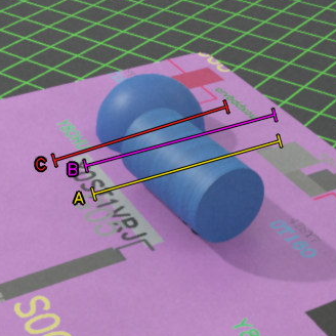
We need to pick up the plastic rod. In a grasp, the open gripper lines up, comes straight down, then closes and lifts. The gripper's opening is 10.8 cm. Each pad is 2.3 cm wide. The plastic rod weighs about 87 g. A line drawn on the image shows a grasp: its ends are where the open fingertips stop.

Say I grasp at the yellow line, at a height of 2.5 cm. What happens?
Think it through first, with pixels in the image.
Open fingertips: (93, 193) and (279, 141)
Way in: clear.
The fingers overlap it by 1.7 cm from their tips.
Width at the pads: 4.2 cm
Once gripped, the pads press on it about 15° from head-on.
Weight: about 87 g
Center of mass: (190, 172), 0.1 cm horizontally from the middle of where it's gripped
The pads can hold that.
Answer: It's held firmly, and lifts cleanly.
